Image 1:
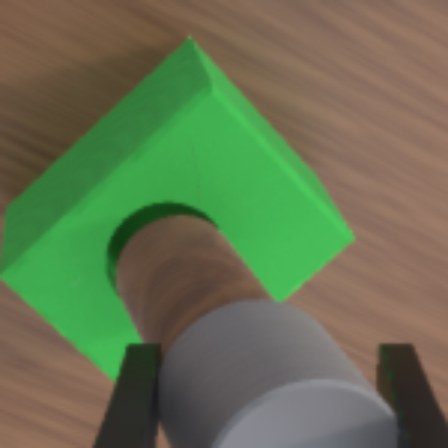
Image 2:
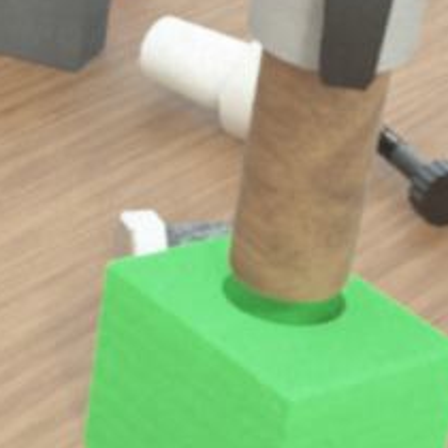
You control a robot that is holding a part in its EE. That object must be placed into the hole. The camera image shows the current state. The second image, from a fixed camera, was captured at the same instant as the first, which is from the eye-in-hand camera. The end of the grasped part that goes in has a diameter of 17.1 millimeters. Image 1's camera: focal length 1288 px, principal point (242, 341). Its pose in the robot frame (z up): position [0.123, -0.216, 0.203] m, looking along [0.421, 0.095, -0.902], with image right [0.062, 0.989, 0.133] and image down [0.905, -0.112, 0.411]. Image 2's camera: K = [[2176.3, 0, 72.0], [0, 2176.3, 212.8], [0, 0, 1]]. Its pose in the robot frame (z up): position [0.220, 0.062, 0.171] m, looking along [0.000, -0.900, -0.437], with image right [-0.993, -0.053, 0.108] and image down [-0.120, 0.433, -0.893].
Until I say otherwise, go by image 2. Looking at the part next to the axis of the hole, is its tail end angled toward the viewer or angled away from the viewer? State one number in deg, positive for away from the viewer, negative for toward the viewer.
-8
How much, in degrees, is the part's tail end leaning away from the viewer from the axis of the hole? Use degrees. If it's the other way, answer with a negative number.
-8
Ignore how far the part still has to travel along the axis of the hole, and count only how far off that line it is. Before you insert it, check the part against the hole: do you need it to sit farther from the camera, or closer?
Farther
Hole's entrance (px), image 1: (167, 260)
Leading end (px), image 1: (176, 274)
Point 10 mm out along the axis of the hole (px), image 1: (173, 287)
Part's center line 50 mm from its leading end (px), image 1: (282, 441)
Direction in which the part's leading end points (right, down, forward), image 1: [-0.27, -0.40, 0.88]
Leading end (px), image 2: (289, 265)
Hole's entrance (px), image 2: (283, 295)
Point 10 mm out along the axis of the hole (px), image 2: (294, 231)
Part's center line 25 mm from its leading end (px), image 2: (317, 110)
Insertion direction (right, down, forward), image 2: [-0.11, 0.89, 0.44]
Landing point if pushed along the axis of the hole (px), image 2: (283, 298)
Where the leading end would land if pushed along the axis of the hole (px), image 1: (173, 260)
